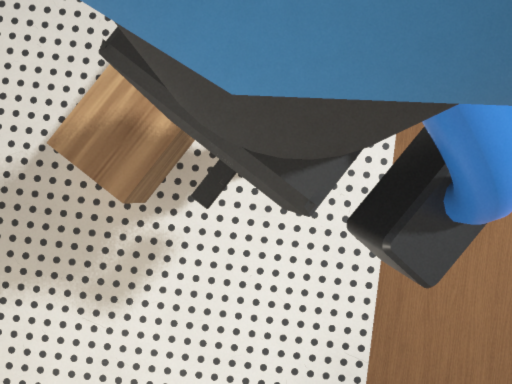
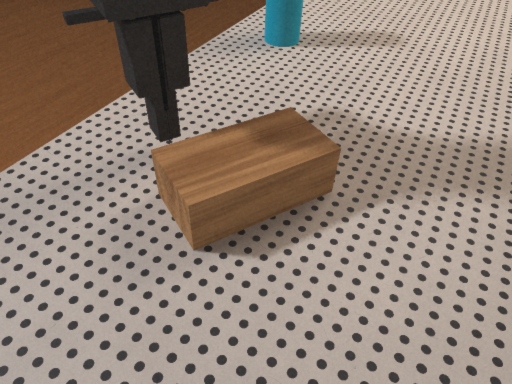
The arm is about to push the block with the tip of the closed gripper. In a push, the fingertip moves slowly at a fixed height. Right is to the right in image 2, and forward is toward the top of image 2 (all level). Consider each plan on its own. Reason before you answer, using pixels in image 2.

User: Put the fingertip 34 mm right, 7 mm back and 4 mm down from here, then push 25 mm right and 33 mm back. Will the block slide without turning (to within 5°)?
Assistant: Center of mass: [246, 172]
Path: [206, 142] to [235, 169]
The line of the push goes through the center of mass.
That leaves almost no lever to turn it.
Answer: Yes

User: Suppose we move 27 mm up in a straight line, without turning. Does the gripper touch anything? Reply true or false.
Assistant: Path of the gripper's tip: [165, 132] to [161, 104]
Height above the table: 18 mm to 45 mm
Nothing is in the way.
Answer: false
